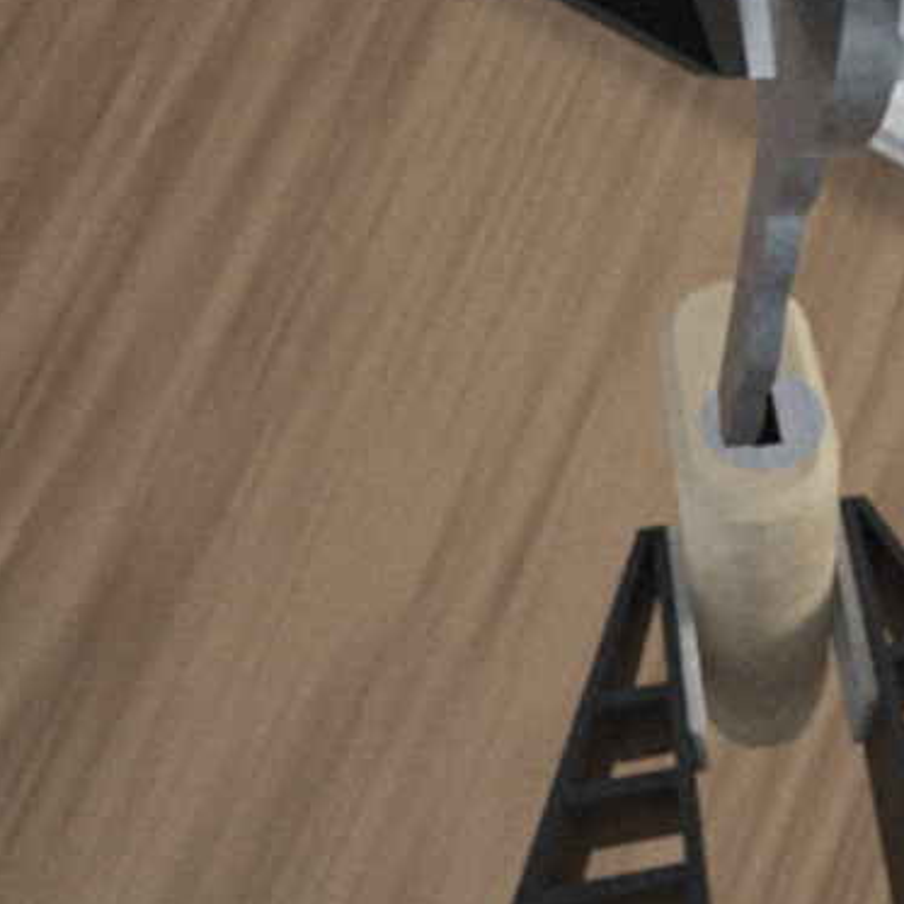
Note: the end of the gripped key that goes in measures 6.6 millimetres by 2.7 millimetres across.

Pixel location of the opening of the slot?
(763, 418)

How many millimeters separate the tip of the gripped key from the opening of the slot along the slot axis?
12.3 mm

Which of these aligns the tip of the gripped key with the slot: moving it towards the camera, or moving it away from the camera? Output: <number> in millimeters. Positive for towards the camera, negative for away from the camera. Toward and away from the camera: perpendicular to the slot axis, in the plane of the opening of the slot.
-11.7

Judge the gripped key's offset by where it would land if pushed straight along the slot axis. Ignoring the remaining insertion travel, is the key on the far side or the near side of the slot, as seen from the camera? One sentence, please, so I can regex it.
It is on the near side.

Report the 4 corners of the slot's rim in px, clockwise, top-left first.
(743, 394), (772, 390), (784, 444), (753, 448)

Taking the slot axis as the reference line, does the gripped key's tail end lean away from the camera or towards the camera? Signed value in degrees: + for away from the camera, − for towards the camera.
5

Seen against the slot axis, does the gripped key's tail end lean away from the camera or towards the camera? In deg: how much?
5° away

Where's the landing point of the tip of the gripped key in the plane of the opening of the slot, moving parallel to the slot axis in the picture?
(741, 520)

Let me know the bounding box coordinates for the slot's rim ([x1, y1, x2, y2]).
[743, 390, 784, 448]

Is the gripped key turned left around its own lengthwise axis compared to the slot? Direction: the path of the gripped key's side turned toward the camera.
No

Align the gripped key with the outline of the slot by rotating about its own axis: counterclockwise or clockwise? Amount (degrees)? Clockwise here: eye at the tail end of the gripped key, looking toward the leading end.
4° clockwise

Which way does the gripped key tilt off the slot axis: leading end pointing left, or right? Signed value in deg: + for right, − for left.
-9

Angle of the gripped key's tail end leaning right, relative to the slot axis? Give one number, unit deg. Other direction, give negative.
9

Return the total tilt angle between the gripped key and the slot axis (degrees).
11
